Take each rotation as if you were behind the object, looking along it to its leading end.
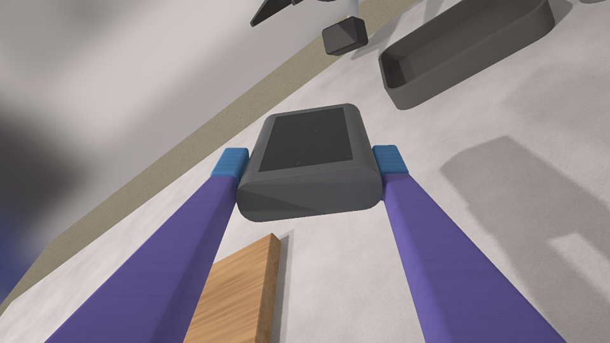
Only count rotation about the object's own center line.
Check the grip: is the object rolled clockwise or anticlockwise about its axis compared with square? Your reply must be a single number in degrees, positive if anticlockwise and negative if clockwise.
7
